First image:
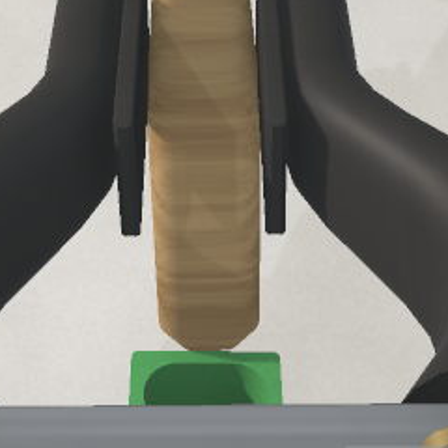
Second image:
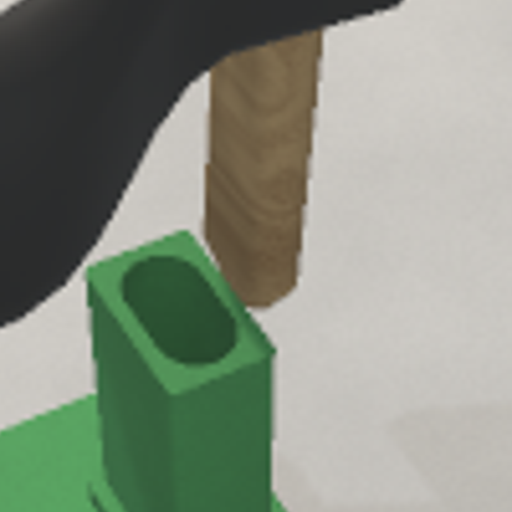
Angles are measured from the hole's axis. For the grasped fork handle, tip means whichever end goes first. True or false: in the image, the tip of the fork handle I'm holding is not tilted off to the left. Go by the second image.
False
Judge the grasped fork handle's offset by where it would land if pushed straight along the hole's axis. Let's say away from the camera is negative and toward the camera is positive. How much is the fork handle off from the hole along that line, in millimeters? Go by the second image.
-3.3 mm
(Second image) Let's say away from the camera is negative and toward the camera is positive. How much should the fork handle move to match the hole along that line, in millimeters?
+3.3 mm
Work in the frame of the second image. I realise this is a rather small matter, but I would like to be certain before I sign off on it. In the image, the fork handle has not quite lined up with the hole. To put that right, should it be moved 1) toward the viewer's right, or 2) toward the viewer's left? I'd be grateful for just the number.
2
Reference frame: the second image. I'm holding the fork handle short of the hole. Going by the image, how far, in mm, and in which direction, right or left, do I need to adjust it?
7.1 mm, left
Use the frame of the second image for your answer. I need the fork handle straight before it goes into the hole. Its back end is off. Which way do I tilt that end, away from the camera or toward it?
Toward the camera.
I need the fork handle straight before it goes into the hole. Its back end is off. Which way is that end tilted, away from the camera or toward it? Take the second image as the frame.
Away from the camera.
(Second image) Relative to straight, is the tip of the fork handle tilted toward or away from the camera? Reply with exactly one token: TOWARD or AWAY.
TOWARD
